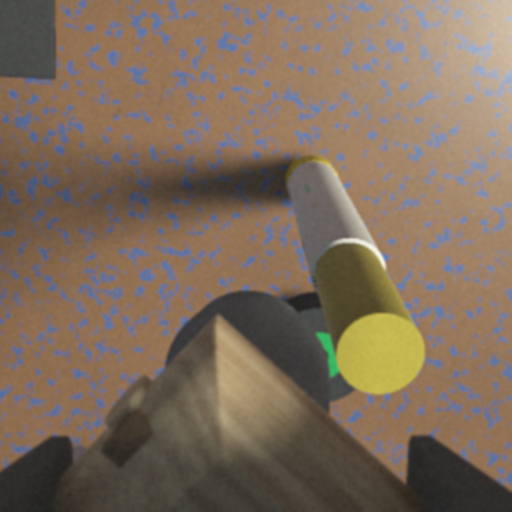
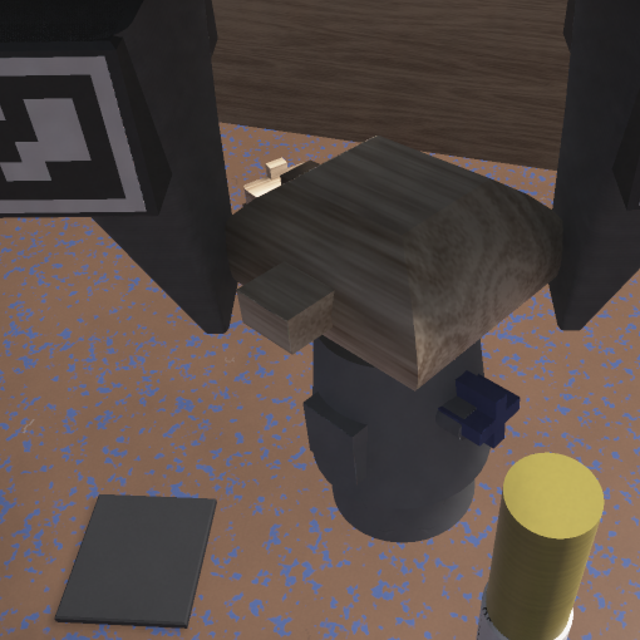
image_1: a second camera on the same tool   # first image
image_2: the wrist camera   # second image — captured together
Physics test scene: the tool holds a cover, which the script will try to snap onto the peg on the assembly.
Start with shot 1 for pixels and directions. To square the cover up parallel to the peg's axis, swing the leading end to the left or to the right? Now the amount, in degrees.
1° left
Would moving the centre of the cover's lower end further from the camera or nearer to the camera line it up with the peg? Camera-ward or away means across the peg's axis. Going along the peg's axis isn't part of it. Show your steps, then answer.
Shot 1: leading end at (248, 351), peg at (380, 354)
Shot 2: leading end at (403, 483), peg at (553, 493)
Let g be the gap along the axis, d the offset away from shot 1's camera, and s the offset to the right in shot 1
s ≈ -22.9 mm
In shot 1 it looks -8.2 mm out along the axis: 0.5 g + 0.85 d + 0.15 s = -8.2
In shot 2 it looks -4.8 mm out along the axis: 0.56 g - 0.7 d + 0.43 s = -4.8
Solving: g = 1.2 mm, d = -6.3 mm
Final answer: Further
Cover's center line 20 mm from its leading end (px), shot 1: (245, 404)
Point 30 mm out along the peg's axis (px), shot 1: (423, 460)
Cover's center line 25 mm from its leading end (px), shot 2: (397, 367)
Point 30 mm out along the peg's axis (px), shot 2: (582, 367)
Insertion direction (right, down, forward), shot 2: [0.02, 0.73, 0.68]
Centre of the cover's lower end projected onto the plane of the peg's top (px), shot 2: (403, 487)
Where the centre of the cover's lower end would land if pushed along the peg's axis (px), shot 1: (248, 348)
